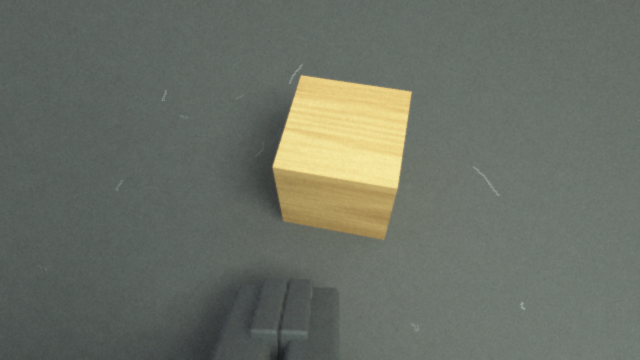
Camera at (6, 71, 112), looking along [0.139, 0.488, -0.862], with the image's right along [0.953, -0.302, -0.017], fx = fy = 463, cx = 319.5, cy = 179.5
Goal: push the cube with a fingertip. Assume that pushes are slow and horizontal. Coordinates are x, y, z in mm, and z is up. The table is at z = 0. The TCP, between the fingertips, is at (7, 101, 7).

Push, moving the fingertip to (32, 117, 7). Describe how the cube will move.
It slides, and turns counterclockwise by about 20° (seen from above).

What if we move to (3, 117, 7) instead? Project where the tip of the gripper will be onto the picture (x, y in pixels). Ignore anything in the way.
(257, 248)
